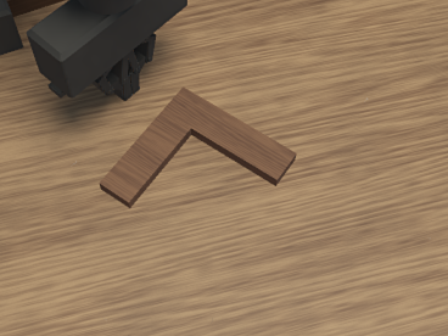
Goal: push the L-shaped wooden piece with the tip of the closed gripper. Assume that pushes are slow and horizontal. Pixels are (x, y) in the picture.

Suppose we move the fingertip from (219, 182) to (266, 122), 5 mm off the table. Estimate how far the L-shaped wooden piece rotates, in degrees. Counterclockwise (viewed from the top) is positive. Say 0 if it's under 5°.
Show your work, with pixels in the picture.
In the picture, it goes mostly up.
The center of mass is at (194, 144).
The push's line passes right of the center of mass.
Pushing up, right of the center of mass, turns it counterclockwise.
Answer: 40
